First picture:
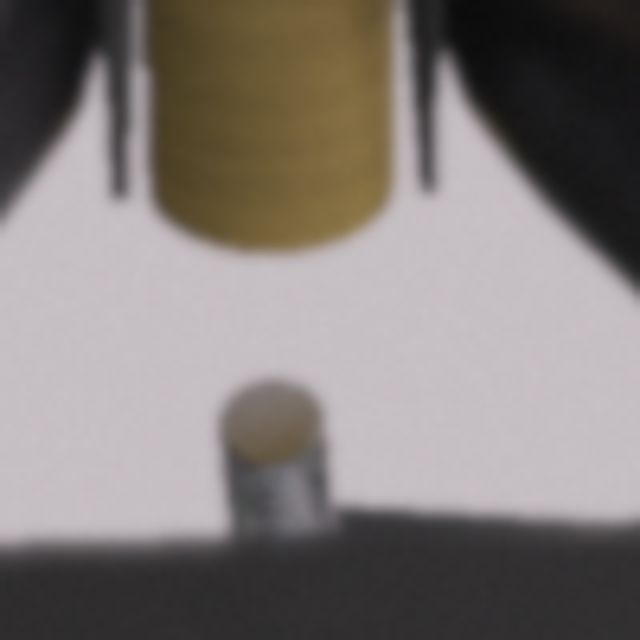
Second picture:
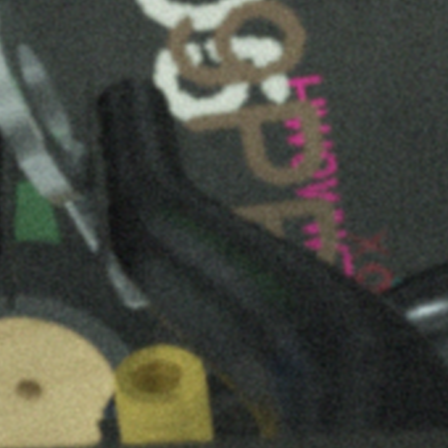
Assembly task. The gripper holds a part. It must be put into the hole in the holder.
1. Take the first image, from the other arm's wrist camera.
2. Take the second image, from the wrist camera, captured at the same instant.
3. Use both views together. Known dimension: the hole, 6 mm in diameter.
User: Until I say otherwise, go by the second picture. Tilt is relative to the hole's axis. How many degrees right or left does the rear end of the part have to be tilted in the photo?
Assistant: 18° right.
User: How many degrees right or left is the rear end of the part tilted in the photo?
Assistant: 18° left.
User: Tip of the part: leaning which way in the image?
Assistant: Right
